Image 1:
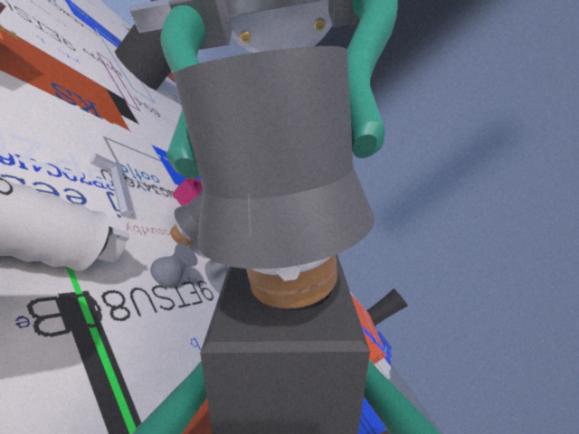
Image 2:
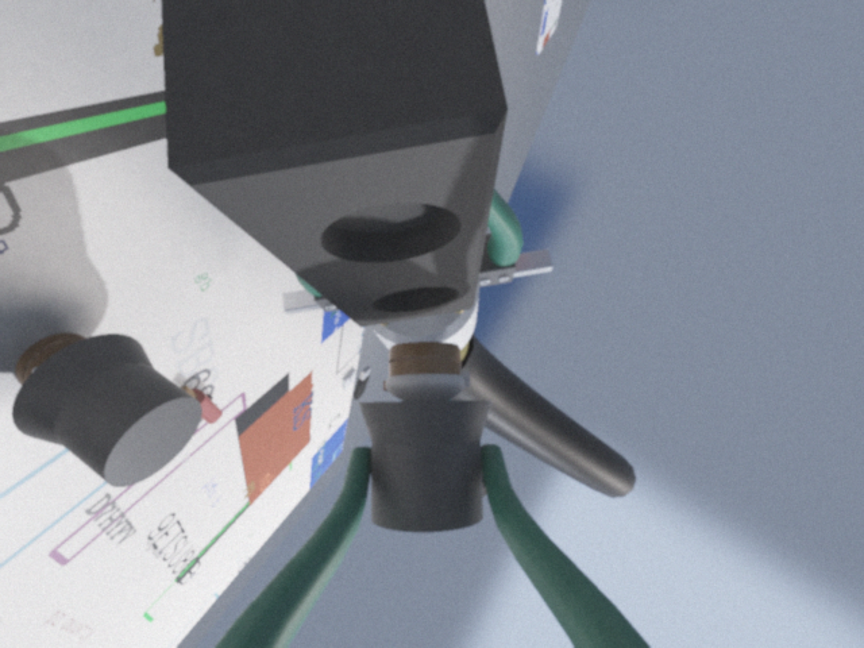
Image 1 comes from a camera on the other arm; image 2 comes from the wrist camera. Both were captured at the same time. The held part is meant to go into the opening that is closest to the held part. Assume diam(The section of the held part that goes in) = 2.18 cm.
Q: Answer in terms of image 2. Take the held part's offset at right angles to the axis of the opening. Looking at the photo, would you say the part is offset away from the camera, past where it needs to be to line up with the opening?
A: Yes

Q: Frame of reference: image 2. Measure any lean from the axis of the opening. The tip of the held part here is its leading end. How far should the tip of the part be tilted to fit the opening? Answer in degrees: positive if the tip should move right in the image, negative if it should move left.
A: -8°
